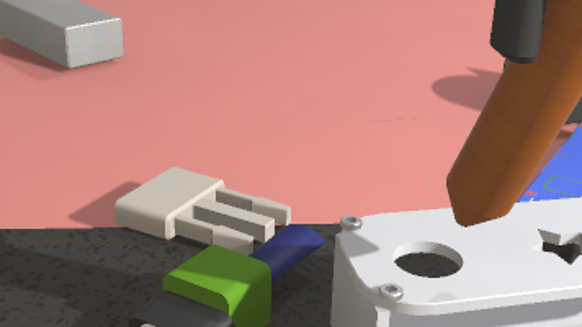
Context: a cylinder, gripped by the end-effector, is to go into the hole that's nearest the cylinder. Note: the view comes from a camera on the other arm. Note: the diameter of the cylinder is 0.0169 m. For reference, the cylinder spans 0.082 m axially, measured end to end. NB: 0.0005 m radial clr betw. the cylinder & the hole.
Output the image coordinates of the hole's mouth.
[428, 258]
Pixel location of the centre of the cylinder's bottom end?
[462, 220]
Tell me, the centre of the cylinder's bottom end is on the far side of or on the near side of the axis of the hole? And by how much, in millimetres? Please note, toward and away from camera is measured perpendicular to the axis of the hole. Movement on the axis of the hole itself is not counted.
Near side, 4.2 mm
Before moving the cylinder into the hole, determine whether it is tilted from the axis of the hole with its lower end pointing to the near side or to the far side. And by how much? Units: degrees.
Far side, 15°
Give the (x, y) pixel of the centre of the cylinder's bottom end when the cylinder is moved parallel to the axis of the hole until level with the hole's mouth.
[456, 271]
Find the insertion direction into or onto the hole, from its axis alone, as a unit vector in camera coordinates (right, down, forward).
[-0.09, 0.88, 0.47]
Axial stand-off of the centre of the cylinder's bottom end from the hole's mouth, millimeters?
14.4 mm
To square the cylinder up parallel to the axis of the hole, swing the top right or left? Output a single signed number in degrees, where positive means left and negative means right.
17
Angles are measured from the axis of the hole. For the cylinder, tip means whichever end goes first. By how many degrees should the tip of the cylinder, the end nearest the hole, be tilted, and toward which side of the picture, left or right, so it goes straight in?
17° to the right
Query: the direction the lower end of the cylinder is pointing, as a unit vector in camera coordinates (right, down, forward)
[-0.35, 0.65, 0.67]
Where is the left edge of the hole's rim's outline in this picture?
[392, 254]
